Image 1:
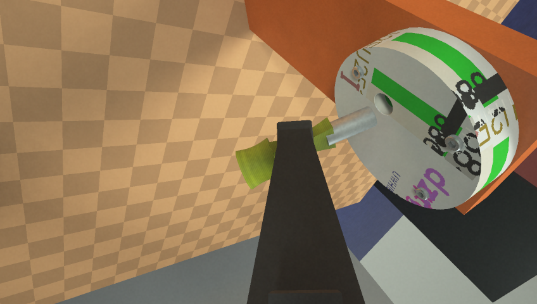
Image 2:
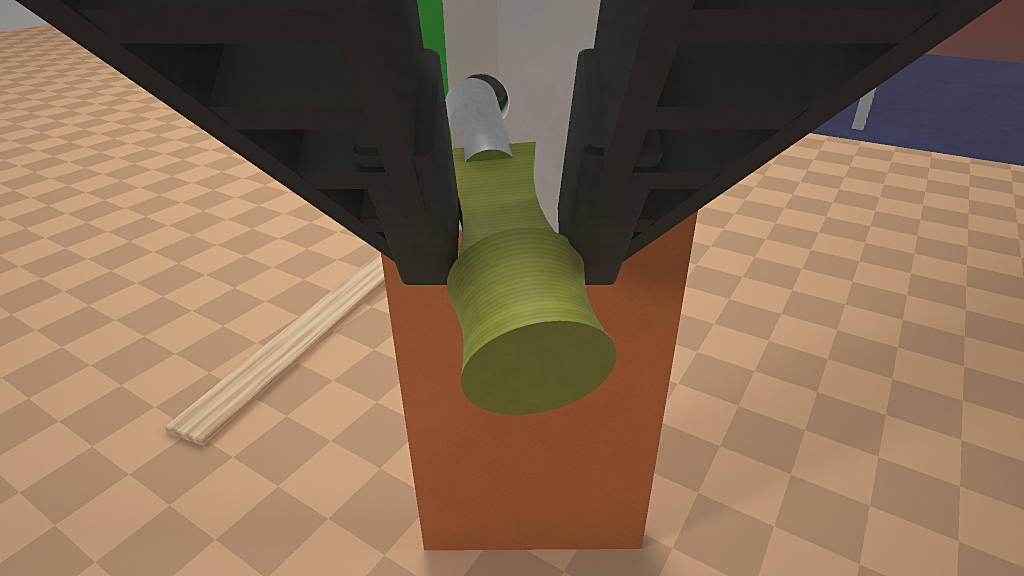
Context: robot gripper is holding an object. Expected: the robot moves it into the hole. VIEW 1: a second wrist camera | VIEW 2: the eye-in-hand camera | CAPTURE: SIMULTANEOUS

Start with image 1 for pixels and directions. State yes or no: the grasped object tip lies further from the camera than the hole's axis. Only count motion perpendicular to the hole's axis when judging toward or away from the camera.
no
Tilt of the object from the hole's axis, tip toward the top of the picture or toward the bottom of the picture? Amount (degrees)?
8° down
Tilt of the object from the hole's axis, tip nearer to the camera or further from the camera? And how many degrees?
16° nearer
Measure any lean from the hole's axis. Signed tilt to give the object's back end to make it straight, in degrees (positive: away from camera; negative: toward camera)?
-16°
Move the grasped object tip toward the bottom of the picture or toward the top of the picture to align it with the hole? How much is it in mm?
1.6 mm up
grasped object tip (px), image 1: (371, 115)
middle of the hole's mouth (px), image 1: (383, 104)
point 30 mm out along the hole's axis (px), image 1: (322, 140)
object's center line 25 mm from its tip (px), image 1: (311, 141)
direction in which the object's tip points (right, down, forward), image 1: [0.92, -0.39, -0.05]
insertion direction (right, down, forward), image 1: [0.84, -0.48, 0.24]
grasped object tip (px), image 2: (470, 100)
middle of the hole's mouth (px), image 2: (481, 102)
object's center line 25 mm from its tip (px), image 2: (495, 199)
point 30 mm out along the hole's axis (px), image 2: (472, 165)
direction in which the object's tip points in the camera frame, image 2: [-0.17, -0.73, 0.66]
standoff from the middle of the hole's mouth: 8.6 mm
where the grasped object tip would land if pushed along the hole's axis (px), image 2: (473, 86)
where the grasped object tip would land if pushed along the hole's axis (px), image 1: (388, 105)
